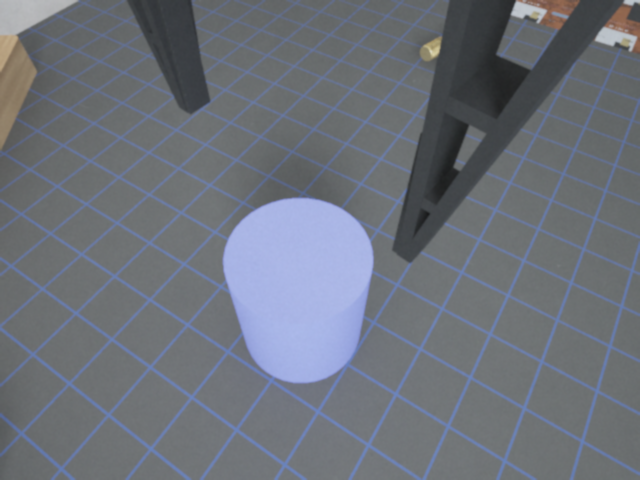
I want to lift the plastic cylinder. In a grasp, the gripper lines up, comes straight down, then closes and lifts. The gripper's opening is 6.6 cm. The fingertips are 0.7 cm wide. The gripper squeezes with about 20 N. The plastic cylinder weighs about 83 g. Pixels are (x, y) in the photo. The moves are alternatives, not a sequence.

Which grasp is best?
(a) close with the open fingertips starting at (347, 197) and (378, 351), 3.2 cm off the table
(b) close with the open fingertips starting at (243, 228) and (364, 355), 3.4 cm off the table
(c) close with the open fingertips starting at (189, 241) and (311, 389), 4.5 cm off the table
(b)

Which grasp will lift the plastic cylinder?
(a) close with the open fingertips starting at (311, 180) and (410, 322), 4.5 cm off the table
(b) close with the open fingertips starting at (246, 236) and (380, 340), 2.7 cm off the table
(b)

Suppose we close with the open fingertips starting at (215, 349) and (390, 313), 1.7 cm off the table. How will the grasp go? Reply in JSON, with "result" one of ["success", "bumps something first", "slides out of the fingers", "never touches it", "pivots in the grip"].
{"result": "success"}

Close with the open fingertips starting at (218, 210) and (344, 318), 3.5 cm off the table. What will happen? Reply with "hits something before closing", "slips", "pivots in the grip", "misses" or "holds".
hits something before closing

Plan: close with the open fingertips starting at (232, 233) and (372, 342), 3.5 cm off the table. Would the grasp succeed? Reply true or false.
true

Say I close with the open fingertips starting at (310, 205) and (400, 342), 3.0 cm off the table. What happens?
It slips out as the fingers close.
